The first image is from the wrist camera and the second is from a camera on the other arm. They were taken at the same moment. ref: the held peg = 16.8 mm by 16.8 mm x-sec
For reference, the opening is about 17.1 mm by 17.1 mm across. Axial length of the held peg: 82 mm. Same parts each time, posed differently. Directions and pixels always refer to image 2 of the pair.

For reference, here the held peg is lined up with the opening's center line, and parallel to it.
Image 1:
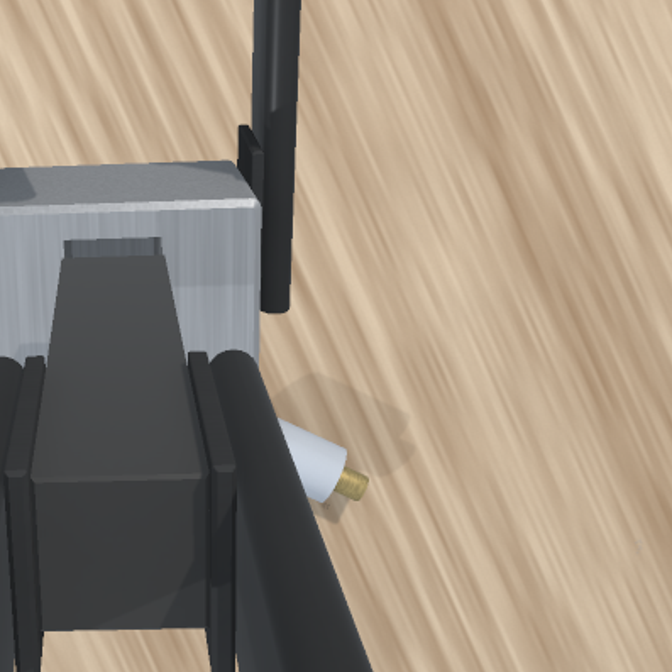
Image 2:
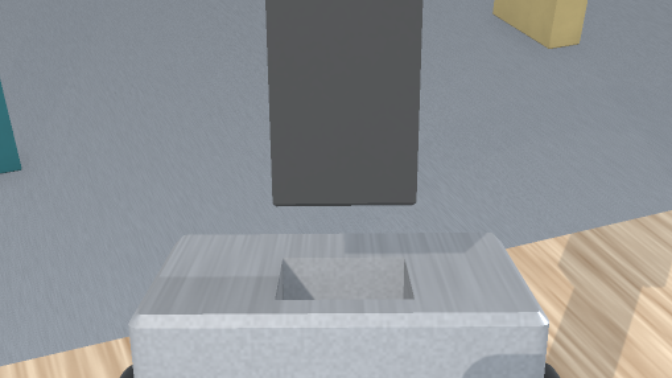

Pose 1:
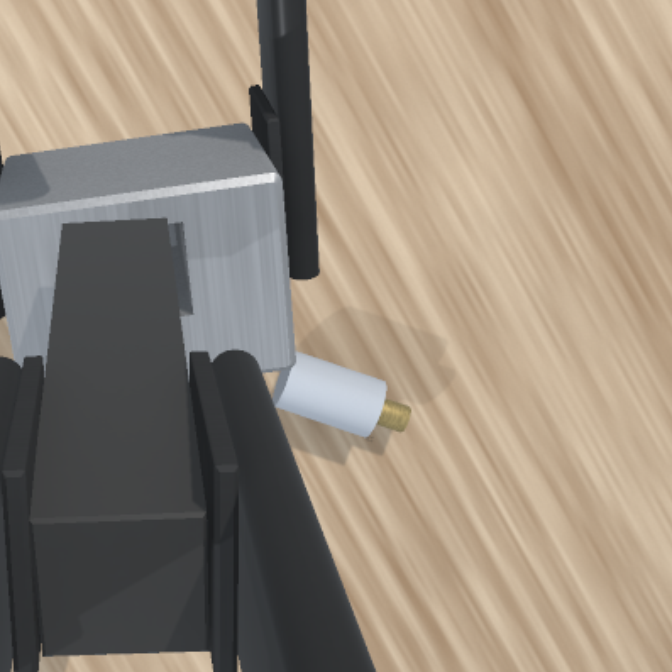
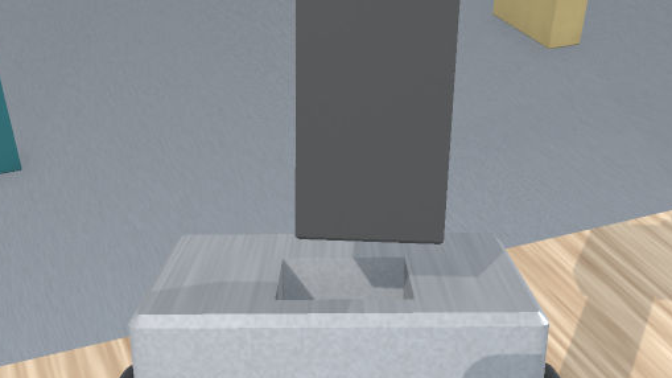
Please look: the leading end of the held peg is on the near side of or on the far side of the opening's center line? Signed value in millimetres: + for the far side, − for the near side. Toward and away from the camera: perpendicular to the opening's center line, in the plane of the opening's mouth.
-5
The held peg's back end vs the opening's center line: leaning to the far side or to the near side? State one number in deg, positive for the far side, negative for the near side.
3
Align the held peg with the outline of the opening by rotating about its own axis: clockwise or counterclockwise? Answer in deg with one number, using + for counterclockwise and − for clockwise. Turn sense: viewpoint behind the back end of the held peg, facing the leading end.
5
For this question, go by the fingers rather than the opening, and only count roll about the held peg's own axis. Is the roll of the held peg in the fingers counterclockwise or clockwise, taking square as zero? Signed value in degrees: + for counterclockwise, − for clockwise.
1
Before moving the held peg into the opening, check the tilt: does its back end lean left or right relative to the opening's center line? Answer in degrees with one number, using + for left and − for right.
-1
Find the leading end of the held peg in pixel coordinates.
(371, 226)

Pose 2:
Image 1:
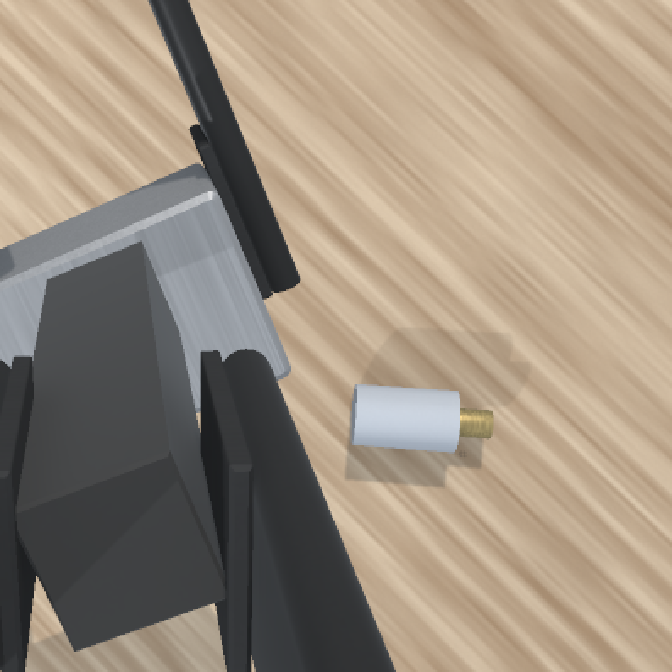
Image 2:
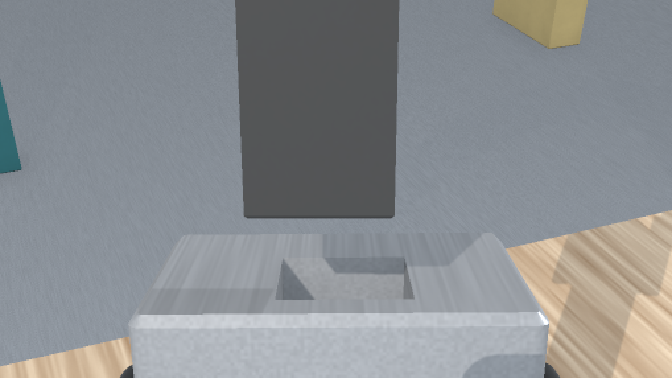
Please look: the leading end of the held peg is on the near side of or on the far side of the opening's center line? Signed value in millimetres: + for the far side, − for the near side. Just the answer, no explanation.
-5
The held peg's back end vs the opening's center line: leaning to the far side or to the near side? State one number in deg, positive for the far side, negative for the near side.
3
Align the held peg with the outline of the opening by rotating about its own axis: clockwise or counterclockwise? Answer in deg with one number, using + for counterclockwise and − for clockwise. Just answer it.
1
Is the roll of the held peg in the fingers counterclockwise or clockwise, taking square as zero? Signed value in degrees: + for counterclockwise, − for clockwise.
21
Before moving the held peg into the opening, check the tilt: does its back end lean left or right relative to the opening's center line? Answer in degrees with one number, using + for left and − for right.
0
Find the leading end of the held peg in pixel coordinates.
(321, 205)
